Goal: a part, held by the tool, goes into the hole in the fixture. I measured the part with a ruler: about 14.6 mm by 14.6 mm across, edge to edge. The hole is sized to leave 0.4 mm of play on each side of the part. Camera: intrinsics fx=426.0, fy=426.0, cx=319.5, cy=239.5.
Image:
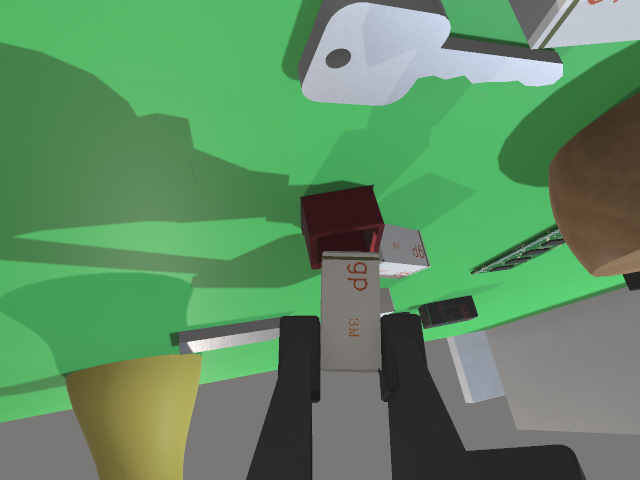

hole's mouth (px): [345, 248]
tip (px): [348, 257]
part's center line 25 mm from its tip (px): [348, 351]
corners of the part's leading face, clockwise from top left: [325, 250], [376, 252], [369, 263], [323, 262]
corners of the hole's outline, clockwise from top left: [318, 238], [375, 228], [369, 256], [318, 265]
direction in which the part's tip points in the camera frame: [0.02, -0.96, 0.29]
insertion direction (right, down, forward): [-0.20, -0.85, 0.49]
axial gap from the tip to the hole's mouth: 3.1 mm
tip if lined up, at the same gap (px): [348, 257]
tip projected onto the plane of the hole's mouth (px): [345, 248]

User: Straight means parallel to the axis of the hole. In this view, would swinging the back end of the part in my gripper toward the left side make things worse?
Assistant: Yes

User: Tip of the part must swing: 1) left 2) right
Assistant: 1

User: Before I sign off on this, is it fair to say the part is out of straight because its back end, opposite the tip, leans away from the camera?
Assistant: Yes

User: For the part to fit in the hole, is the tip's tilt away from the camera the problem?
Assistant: No
